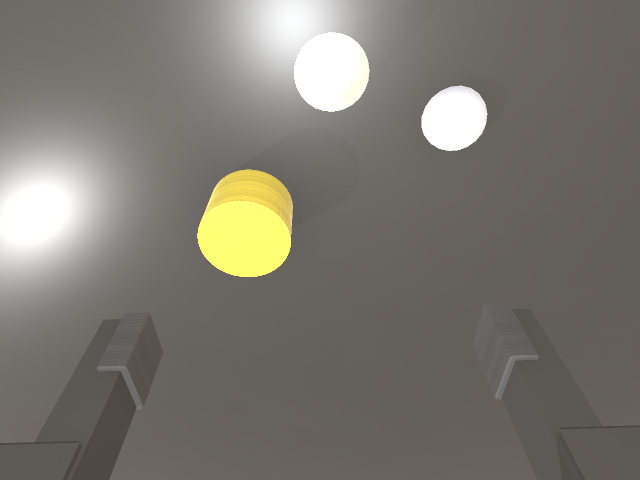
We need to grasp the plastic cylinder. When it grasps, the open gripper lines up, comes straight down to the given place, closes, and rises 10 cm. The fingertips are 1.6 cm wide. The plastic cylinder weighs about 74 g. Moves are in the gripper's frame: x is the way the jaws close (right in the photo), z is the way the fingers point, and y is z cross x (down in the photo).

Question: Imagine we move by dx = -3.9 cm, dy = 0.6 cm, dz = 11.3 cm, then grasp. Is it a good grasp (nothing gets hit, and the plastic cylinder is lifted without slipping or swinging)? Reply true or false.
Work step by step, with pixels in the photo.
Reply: Open fingertips: (151, 188) and (338, 184)
Their height above the table: 2.6 cm
Way in: clear.
The fingers overlap it by 1.3 cm from their tips.
They only catch its edge, so the first finger pushes it aside.
Answer: false
